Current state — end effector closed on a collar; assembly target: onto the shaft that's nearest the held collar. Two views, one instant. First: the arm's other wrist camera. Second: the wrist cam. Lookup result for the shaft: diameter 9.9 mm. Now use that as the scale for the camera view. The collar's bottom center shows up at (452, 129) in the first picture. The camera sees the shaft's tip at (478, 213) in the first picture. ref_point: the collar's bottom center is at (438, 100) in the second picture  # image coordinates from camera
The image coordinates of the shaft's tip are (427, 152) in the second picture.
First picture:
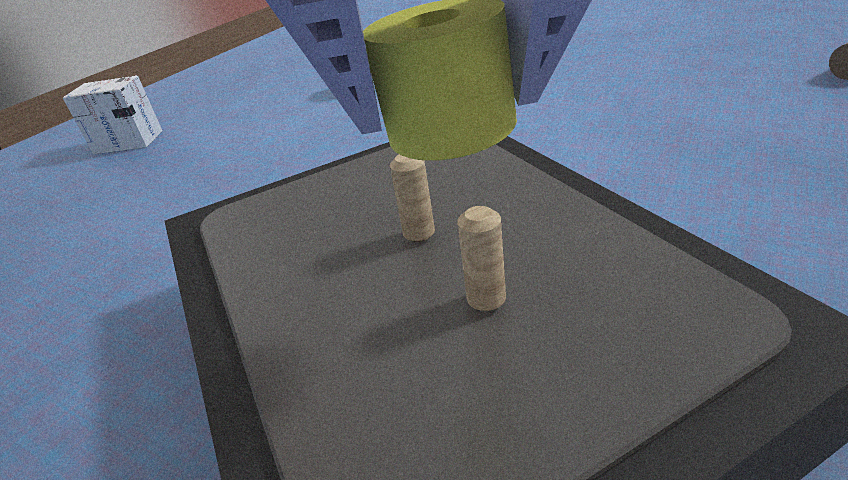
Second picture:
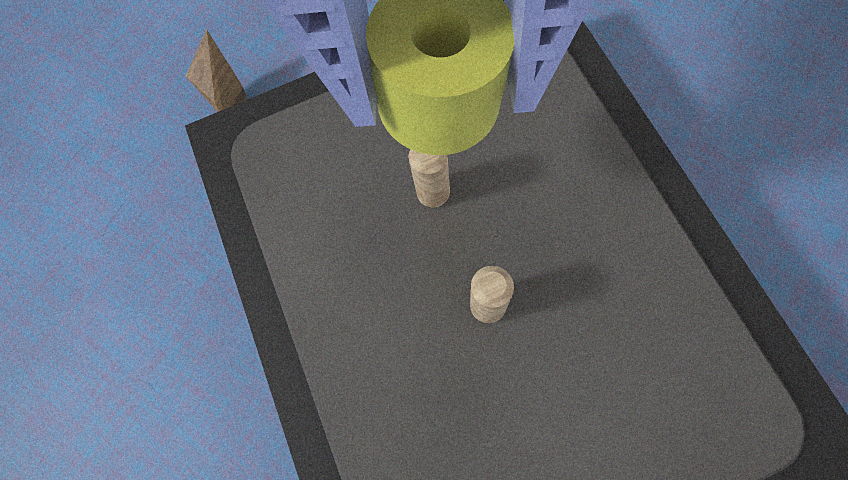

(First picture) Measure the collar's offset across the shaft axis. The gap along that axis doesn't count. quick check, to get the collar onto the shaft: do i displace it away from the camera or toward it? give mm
away from the camera, 1.5 mm
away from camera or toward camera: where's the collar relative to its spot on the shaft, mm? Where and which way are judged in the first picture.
toward camera, 1.5 mm
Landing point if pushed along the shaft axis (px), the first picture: (462, 218)
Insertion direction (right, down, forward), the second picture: [0.08, 0.31, 0.95]
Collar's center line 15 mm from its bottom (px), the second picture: (439, 56)
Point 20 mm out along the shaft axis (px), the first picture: (470, 131)
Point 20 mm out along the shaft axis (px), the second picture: (421, 110)
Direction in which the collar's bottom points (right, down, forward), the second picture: [0.02, 0.31, 0.95]
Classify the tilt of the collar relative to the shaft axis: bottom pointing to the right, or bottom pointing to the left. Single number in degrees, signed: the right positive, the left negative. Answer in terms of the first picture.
4
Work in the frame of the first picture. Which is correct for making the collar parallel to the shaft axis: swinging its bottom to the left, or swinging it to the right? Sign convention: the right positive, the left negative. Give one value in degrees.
-4
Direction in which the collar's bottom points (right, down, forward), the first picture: [0.20, 0.80, 0.56]
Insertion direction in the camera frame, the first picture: [0.14, 0.81, 0.56]
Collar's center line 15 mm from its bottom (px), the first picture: (438, 56)
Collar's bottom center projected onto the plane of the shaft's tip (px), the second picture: (442, 147)
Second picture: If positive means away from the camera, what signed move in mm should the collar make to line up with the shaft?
-0.8 mm
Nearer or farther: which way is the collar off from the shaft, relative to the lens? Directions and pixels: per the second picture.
Farther
